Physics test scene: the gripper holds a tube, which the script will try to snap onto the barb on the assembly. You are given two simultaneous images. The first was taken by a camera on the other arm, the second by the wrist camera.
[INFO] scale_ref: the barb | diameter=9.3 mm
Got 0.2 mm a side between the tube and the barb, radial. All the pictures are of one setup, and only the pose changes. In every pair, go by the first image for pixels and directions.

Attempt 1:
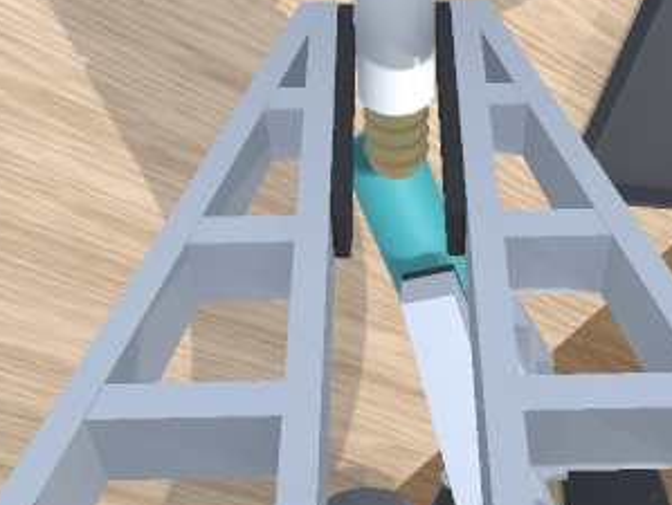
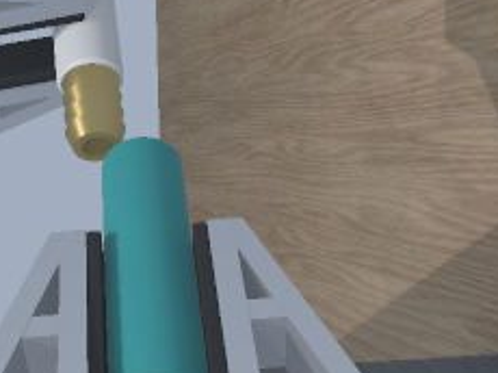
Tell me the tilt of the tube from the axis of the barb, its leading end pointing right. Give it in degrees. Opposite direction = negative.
-16
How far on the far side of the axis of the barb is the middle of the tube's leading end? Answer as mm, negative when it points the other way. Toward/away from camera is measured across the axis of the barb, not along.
6
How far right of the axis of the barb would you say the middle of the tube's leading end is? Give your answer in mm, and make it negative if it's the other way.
-2
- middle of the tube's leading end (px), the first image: (379, 147)
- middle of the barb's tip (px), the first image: (396, 161)
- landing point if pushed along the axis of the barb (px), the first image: (379, 133)
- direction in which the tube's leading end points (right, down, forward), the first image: [-0.30, -0.82, -0.49]

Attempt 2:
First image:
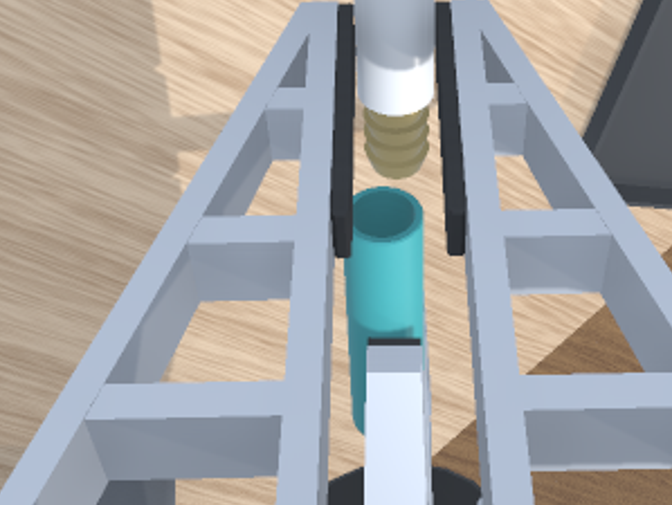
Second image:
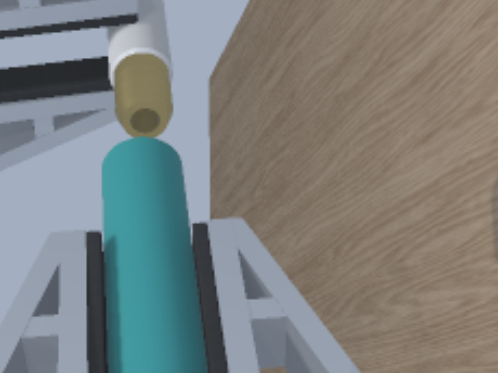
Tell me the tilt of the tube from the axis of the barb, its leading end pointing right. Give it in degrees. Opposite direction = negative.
0
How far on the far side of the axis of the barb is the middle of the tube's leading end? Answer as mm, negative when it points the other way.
-1
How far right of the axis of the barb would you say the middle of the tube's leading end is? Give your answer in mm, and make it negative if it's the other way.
-2
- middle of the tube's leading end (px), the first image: (382, 213)
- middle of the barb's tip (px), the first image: (396, 161)
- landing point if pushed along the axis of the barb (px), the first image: (381, 167)
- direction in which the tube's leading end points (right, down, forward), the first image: [-0.01, -0.83, -0.55]

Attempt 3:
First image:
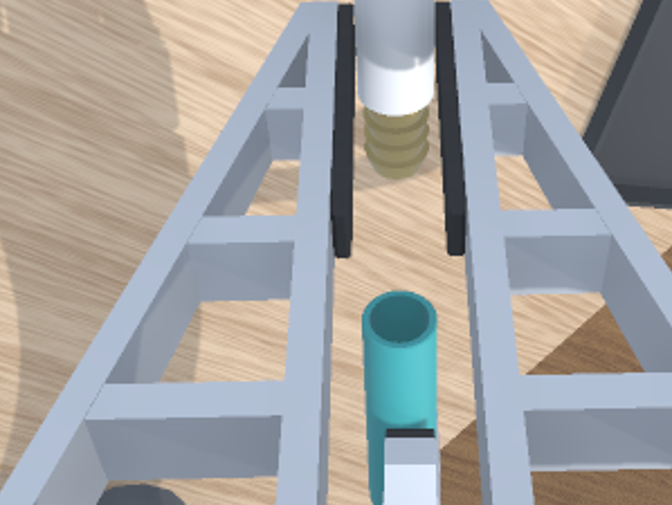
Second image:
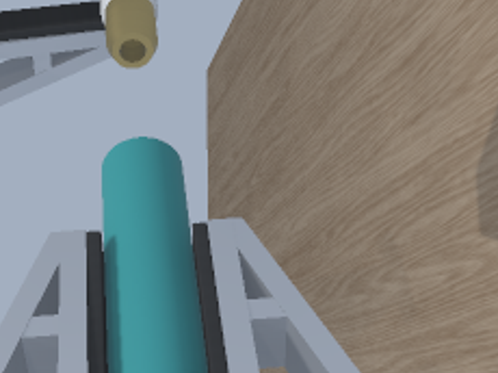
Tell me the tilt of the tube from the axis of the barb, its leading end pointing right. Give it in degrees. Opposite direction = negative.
0
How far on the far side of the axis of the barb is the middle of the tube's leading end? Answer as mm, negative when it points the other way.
0
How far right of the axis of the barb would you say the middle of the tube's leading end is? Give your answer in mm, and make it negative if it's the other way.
0
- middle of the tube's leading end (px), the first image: (399, 318)
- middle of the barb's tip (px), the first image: (396, 161)
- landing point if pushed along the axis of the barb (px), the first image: (396, 161)
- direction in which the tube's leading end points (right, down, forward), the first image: [-0.01, -0.83, -0.55]
